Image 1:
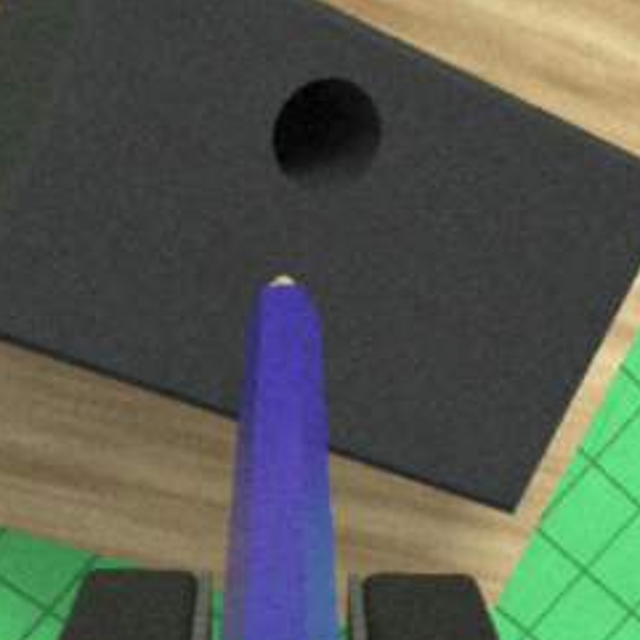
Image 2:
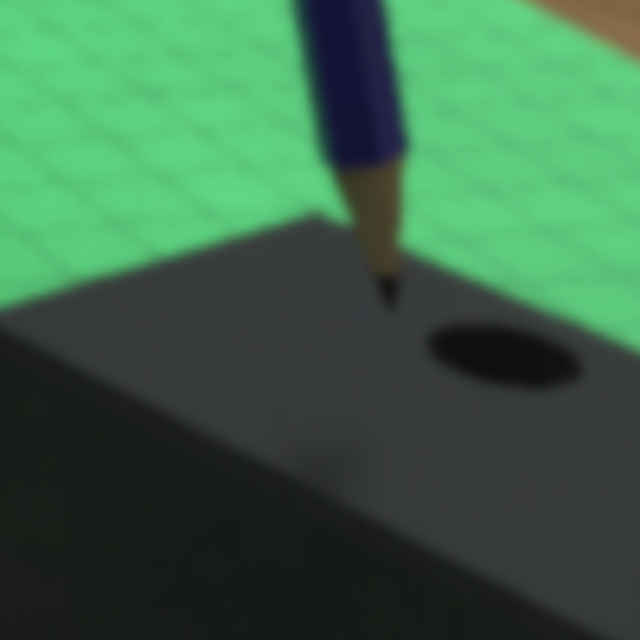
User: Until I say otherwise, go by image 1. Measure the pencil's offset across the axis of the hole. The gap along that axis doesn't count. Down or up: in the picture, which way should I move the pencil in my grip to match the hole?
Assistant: up

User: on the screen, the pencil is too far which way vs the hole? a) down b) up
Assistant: a

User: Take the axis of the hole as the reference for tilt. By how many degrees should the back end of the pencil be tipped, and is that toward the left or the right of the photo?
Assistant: 19°, toward the right.

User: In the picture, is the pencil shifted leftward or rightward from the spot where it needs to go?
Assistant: It's shifted leftward.

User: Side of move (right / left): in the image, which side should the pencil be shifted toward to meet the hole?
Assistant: Right
